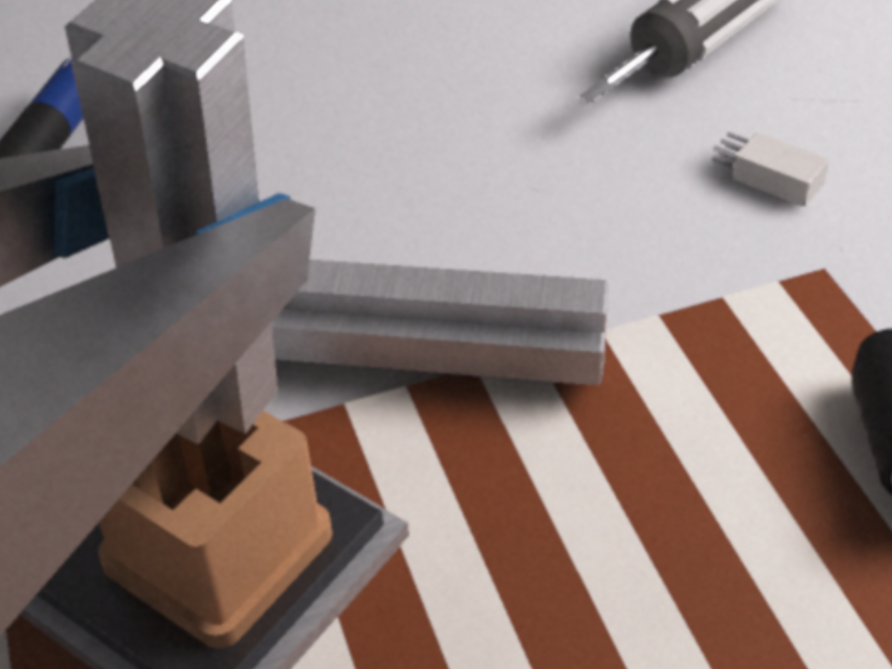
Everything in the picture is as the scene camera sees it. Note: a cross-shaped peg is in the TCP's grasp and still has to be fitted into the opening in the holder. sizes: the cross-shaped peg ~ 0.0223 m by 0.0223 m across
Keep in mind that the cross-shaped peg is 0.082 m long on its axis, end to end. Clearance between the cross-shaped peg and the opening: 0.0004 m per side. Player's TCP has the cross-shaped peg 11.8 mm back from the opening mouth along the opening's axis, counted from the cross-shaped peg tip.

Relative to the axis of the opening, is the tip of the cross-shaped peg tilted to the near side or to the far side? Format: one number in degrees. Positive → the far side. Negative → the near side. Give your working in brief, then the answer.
Tip at (210, 389)
50 mm back along its center line: (179, 194)
If it were straight, that would be at (161, 173)
The difference has a component of 22.3 px to the near side
At about 4.01 px/mm, that's 22.3 / 4.01 = 5.6 mm
Its top leans asin(5.6 / 50) = 6° that way, so its tip points to the far side
Answer: 6
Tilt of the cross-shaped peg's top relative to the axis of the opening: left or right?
right
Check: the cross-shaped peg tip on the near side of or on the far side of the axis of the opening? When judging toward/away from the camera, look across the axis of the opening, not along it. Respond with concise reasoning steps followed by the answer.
Tip at (210, 389), opening at (194, 454)
Gap along the axis ≈ 11.8 mm
Pushed straight in, it lands at (219, 431)
Its miss has a component of 15.8 px to the far side
Scale that way ≈ 4.09 px/mm
Offset = 15.8 / 4.09 = 3.9 mm
Answer: far side
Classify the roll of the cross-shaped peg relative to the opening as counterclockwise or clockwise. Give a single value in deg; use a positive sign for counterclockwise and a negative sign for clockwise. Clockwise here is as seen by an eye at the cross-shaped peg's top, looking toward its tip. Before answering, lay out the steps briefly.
Across its tip, its midline runs from (162, 365) to (259, 412)
Matched to the opening, that would run from (167, 360) to (254, 418)
So it's rolled about 8° counterclockwise
Answer: 8
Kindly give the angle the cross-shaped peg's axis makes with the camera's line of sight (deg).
37°
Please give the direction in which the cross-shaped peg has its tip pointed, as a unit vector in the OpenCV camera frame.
[-0.01, 0.67, 0.74]
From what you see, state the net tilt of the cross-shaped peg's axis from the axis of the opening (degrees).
7°
